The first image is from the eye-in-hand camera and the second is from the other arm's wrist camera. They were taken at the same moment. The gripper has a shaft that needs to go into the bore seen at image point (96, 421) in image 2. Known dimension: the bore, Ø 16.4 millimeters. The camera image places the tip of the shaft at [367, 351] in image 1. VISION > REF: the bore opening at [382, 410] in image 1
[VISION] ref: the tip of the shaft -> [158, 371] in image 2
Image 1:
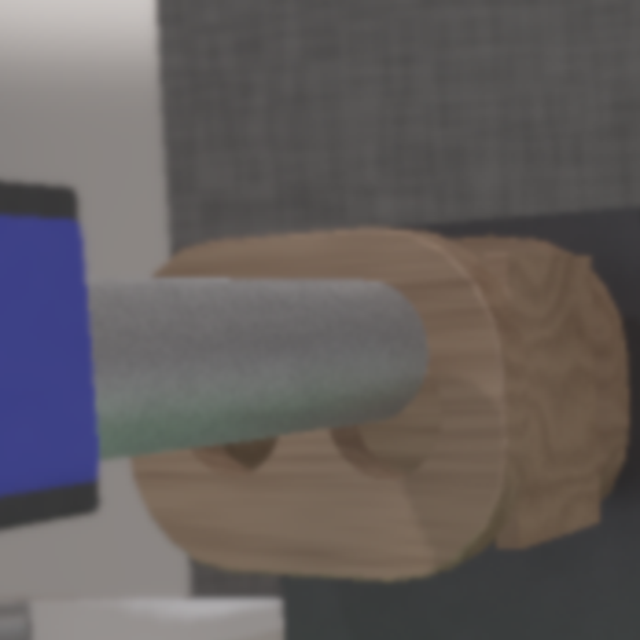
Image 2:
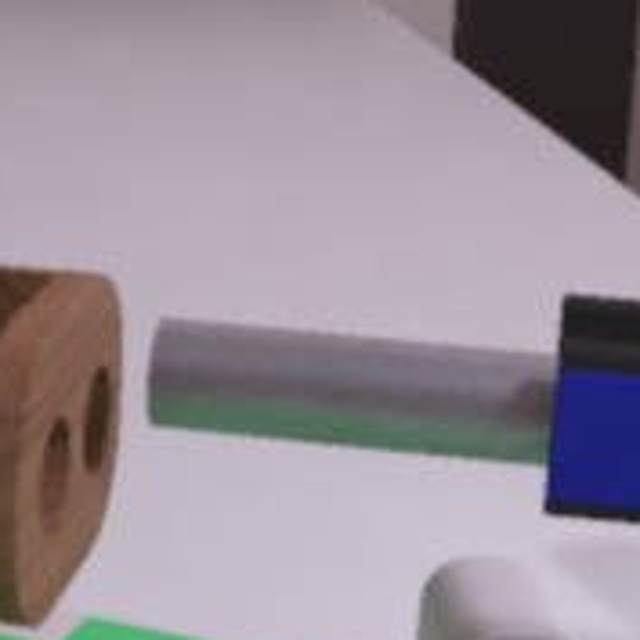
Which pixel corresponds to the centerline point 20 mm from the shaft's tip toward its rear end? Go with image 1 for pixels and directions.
[253, 359]

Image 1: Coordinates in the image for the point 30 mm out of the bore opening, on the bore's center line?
[213, 433]

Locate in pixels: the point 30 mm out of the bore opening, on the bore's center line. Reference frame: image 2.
[305, 443]

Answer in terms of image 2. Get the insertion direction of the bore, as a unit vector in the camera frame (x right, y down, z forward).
[-0.96, -0.09, 0.25]

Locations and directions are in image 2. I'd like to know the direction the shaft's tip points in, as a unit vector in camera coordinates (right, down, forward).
[-0.96, -0.09, 0.25]

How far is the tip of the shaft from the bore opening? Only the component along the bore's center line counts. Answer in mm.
7.8 mm

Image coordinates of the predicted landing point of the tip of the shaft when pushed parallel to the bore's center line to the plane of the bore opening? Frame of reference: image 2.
[104, 366]

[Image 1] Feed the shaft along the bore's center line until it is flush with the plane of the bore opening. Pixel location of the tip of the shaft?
[405, 349]

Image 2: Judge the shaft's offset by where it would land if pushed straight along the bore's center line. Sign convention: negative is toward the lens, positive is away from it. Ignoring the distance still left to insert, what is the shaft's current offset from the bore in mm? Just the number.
1.1

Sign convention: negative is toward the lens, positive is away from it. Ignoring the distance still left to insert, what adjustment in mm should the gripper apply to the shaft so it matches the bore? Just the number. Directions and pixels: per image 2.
-1.1

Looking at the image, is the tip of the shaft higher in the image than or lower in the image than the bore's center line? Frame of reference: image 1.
Higher
